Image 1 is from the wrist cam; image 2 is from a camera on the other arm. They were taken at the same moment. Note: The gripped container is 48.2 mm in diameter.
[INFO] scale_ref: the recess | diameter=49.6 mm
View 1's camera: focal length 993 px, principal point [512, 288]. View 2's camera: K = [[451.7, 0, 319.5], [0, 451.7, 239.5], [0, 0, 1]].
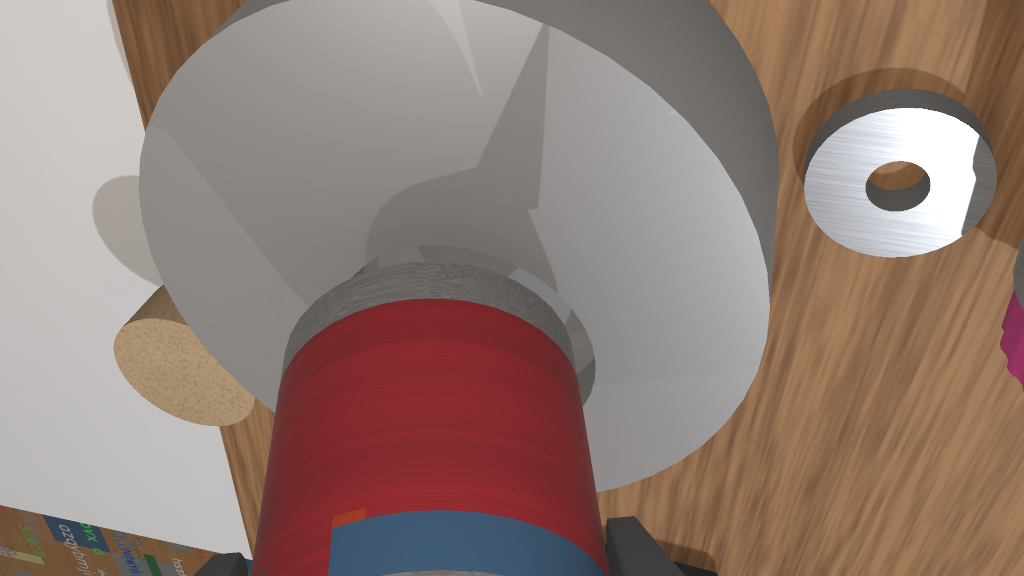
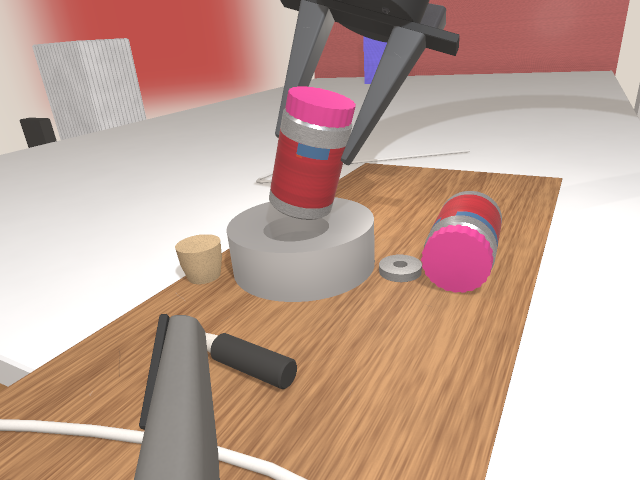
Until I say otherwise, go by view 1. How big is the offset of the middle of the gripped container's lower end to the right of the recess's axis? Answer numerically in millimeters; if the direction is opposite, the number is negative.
-4.5
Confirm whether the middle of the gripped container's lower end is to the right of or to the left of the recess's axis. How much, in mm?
Left, 4.5 mm
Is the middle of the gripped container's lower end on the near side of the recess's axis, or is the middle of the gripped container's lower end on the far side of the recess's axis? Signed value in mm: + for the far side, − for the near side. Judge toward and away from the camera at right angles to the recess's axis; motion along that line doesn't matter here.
-9.6
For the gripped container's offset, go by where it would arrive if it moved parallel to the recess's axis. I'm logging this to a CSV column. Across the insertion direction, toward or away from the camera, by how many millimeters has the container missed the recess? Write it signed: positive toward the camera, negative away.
9.6
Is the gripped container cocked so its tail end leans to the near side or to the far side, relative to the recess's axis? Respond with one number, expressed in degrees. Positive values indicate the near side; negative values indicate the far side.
+6
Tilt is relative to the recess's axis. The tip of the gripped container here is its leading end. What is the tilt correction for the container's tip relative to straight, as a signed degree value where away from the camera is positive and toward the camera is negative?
-6°
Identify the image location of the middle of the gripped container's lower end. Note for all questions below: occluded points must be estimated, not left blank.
[430, 364]
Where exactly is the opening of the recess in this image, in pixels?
[464, 350]
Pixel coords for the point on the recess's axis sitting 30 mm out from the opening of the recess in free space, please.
[414, 476]
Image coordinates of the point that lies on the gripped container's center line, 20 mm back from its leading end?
[431, 457]
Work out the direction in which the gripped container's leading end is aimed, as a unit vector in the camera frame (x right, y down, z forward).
[-0.07, -0.65, 0.75]
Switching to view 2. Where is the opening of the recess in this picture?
[296, 227]
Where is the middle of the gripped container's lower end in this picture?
[300, 204]
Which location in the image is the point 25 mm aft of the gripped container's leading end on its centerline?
[306, 174]
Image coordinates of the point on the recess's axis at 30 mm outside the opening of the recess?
[292, 189]
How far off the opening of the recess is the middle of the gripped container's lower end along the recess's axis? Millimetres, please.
14.6 mm
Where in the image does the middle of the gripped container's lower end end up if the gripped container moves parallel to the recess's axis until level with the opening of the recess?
[301, 222]
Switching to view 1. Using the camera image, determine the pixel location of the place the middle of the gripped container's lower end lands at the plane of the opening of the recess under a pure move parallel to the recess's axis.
[454, 308]
